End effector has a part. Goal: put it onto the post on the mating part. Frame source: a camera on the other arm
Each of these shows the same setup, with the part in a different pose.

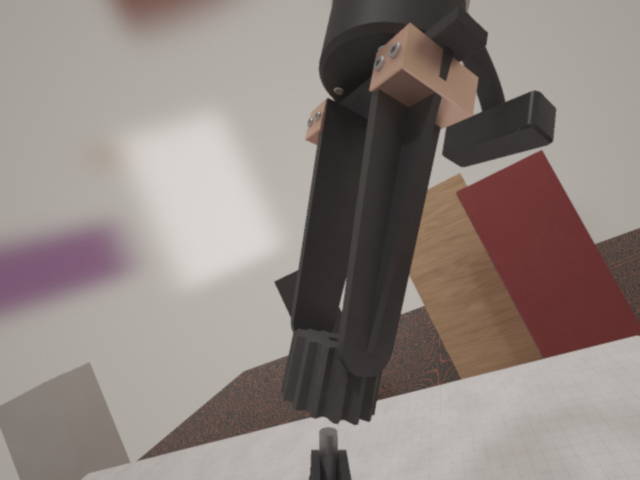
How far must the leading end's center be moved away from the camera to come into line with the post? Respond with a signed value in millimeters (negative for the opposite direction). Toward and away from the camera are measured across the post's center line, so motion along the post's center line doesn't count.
3.4
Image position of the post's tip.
(328, 431)
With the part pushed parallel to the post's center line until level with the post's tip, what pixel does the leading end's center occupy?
(327, 435)

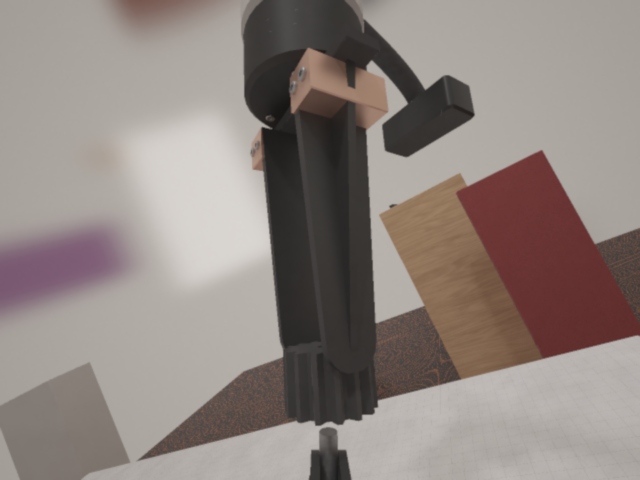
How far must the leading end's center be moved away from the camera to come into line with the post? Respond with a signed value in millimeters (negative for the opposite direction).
-0.2
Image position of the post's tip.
(328, 431)
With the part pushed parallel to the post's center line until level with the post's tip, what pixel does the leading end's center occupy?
(331, 431)

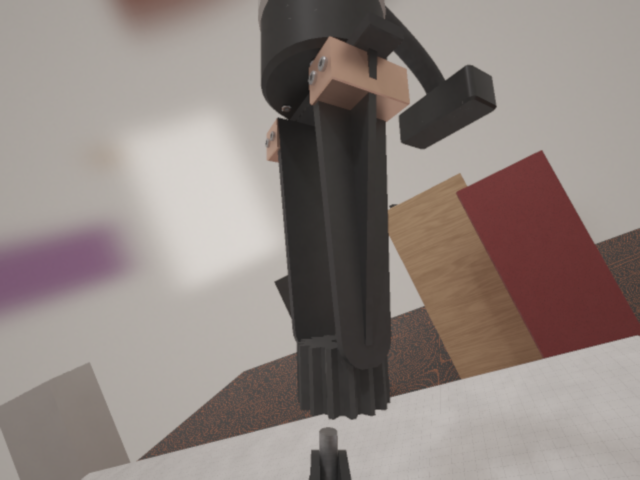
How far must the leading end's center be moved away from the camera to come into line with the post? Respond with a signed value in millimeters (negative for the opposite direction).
-1.2
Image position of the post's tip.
(328, 431)
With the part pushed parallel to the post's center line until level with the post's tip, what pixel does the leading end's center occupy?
(344, 430)

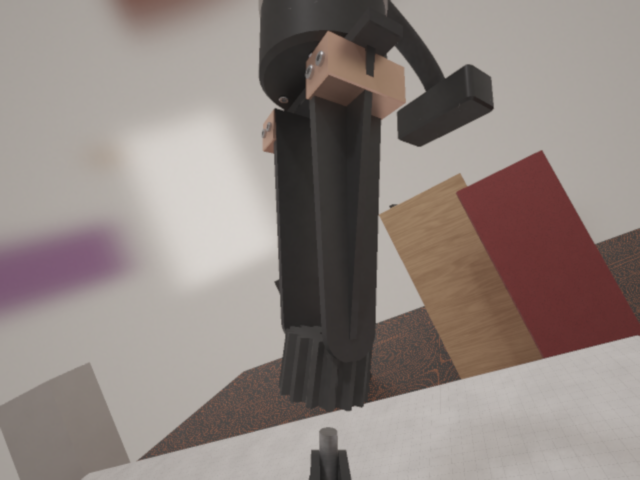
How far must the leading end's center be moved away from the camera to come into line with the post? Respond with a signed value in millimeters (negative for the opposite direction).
-4.0
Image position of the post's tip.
(328, 431)
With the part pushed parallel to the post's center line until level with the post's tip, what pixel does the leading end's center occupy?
(322, 426)

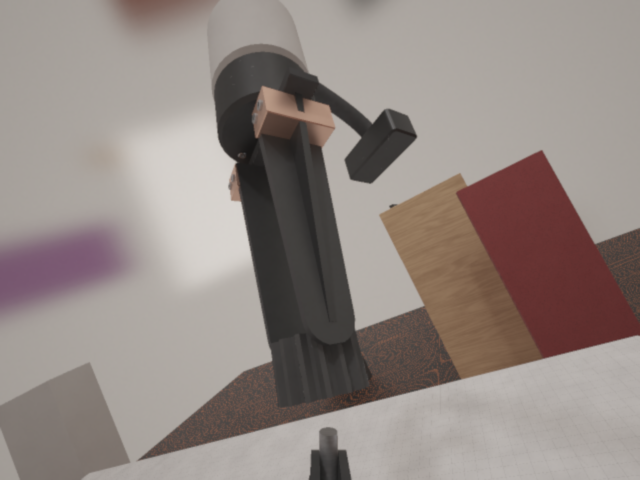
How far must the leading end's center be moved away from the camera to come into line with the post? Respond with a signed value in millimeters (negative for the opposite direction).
1.0
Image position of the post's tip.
(328, 431)
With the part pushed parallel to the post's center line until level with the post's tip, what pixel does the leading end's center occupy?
(324, 432)

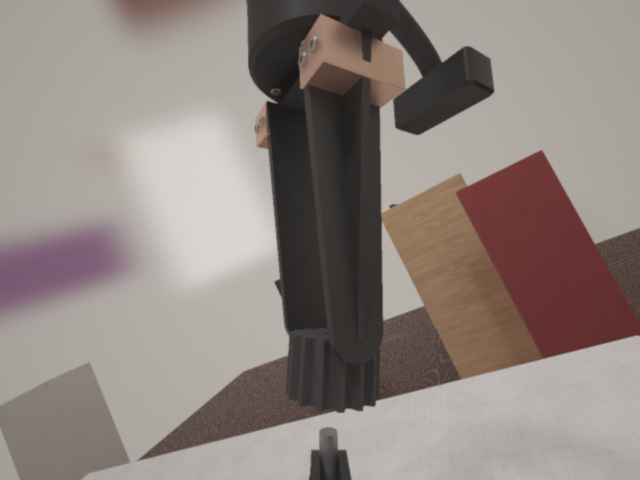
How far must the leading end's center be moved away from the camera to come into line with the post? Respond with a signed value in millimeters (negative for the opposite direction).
0.6
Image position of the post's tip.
(328, 431)
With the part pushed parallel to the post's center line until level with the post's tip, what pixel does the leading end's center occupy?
(332, 432)

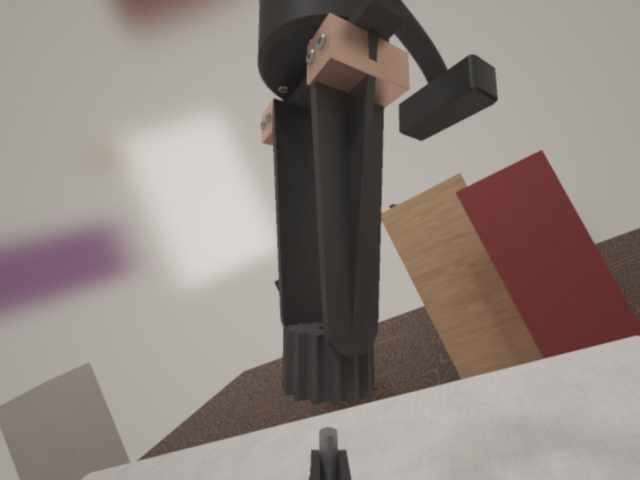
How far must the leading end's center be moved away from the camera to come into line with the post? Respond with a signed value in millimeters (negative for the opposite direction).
0.0
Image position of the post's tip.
(328, 431)
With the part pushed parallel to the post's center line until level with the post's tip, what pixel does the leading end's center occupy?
(328, 431)

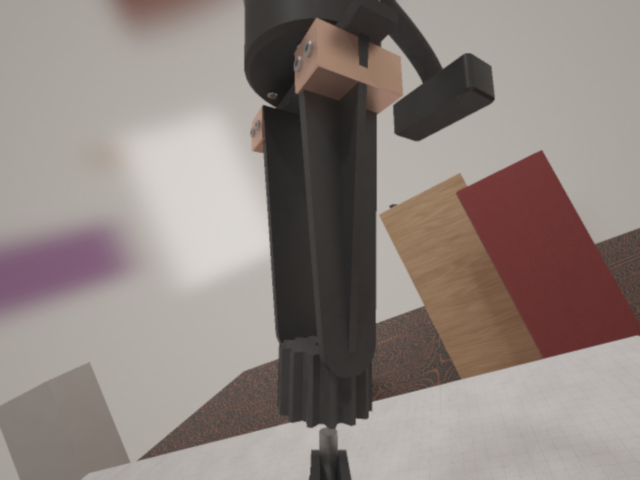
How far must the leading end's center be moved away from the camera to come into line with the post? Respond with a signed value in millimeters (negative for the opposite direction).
3.0
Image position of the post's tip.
(328, 431)
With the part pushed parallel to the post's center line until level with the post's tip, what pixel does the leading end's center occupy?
(324, 435)
